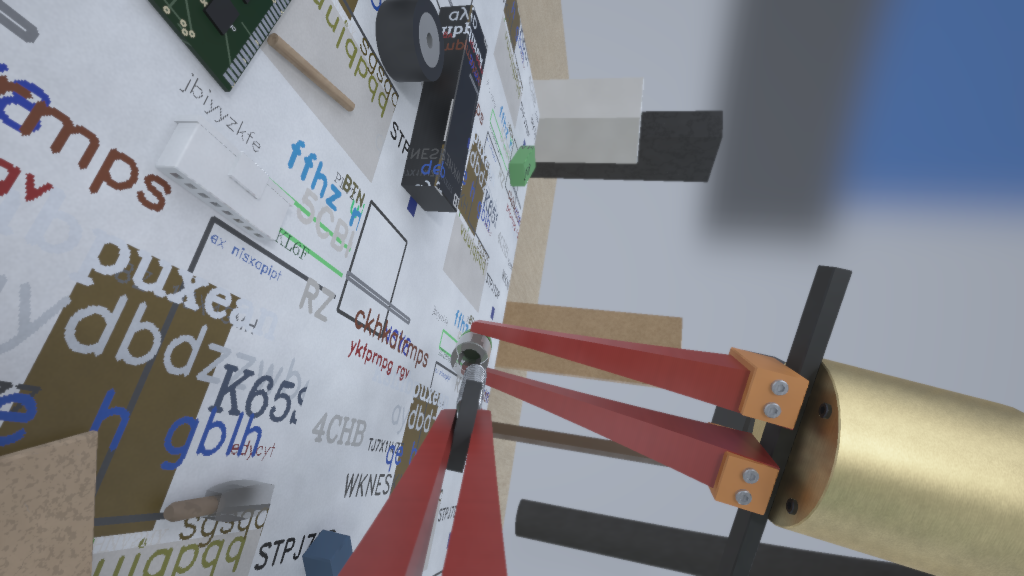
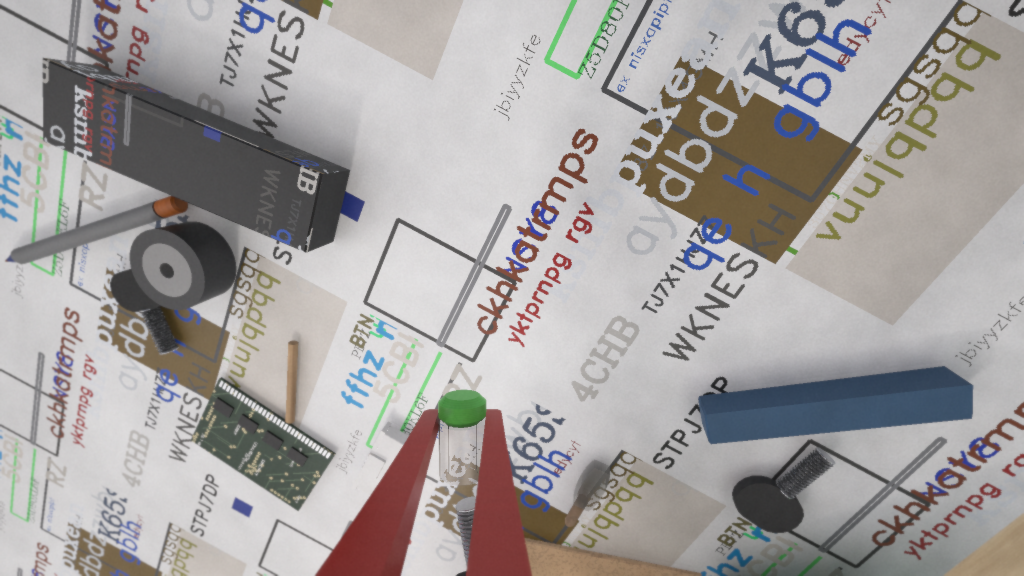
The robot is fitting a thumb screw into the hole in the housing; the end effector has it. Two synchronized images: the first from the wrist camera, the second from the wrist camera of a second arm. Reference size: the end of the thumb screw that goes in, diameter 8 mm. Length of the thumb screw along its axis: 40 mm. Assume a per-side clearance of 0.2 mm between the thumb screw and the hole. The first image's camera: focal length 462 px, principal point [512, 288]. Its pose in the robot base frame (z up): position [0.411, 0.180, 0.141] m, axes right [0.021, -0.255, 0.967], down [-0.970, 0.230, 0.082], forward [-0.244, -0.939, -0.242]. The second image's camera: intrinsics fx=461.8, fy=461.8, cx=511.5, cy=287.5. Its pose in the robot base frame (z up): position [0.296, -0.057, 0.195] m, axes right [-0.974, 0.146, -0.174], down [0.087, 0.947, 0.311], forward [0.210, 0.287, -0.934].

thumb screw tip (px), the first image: [475, 373]
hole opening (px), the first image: [469, 360]
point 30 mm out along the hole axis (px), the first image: [458, 390]
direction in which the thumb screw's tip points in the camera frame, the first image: [0.03, -0.31, 0.95]
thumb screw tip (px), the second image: [468, 503]
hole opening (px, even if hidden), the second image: [463, 474]
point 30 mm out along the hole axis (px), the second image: [463, 570]
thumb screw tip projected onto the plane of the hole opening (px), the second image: [468, 480]
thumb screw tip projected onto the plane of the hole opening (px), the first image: [477, 367]
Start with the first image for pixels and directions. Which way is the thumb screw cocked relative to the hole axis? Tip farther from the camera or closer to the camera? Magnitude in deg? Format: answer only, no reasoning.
10° closer
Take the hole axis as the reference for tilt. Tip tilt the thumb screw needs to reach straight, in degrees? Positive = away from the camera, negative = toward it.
+10°
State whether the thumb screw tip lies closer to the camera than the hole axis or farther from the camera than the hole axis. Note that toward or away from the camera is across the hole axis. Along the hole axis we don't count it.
farther
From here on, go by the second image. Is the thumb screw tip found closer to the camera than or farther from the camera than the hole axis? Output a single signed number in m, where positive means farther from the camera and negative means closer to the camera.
-0.004
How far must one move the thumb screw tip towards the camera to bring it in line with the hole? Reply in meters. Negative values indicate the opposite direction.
-0.004
